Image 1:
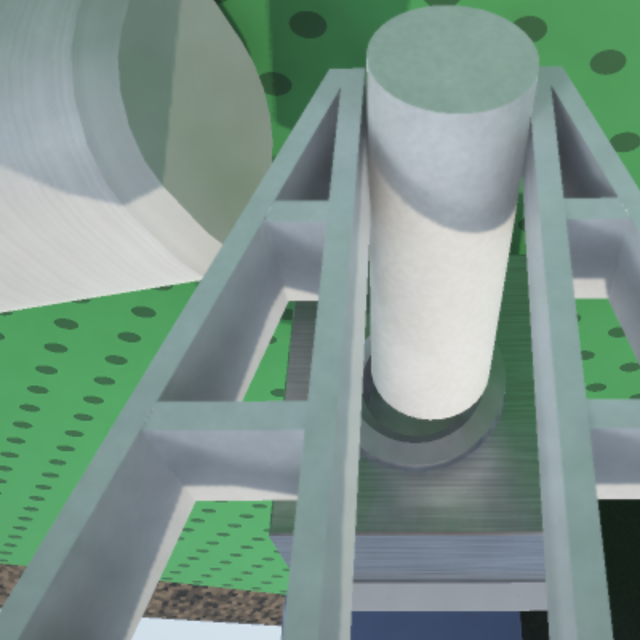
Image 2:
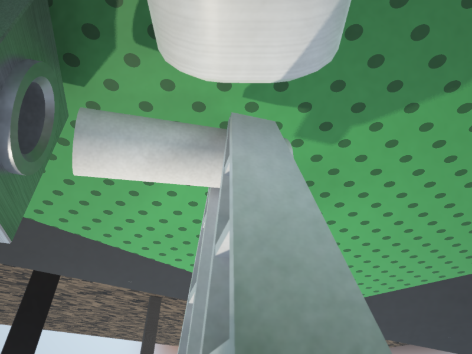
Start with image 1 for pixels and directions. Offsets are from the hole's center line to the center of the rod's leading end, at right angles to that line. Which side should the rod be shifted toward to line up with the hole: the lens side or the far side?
the far side

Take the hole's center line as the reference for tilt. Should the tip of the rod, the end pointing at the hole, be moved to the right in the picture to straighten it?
Yes

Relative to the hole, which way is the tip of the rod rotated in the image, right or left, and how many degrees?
Left, 4 degrees

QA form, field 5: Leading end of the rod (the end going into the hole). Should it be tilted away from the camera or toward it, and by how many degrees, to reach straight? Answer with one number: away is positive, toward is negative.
7°

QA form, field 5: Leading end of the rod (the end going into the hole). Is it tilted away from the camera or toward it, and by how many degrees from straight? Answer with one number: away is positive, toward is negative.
-7°

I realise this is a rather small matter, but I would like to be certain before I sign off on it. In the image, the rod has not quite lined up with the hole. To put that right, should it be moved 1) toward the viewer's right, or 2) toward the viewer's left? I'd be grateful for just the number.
2

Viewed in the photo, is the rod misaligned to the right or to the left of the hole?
Right
